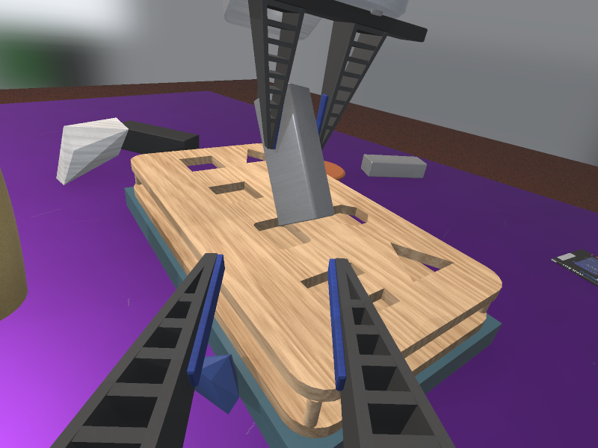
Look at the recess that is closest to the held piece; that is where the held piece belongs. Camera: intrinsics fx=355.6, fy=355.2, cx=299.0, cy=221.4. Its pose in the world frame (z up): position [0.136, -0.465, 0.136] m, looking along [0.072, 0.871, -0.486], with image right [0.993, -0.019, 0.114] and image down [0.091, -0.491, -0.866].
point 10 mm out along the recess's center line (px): [283, 215]
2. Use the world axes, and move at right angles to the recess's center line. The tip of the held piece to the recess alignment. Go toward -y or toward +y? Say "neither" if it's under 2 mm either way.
neither
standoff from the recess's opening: 7.8 mm
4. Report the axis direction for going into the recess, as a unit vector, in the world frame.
[0.00, 0.00, -1.00]
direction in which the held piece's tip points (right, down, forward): [0.20, 0.98, 0.02]
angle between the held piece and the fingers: 35°
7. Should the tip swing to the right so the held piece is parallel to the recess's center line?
no
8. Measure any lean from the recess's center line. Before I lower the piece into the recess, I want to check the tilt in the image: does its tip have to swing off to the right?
No
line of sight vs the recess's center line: 59°
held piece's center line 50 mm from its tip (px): [287, 125]
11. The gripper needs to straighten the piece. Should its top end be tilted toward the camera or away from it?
toward
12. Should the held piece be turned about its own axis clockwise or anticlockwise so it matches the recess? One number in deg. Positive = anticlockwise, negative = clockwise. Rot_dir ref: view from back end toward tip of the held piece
-16
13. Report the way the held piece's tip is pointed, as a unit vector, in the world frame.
[0.29, -0.47, -0.83]
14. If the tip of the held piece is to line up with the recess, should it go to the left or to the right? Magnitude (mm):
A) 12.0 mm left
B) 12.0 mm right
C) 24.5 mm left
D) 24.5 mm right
A
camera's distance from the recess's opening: 18.5 cm
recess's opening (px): [281, 232]
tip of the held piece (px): [306, 220]
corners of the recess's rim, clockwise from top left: [251, 223], [283, 216], [313, 240], [280, 250]
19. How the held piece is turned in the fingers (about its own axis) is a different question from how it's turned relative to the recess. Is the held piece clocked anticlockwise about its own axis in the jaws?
yes
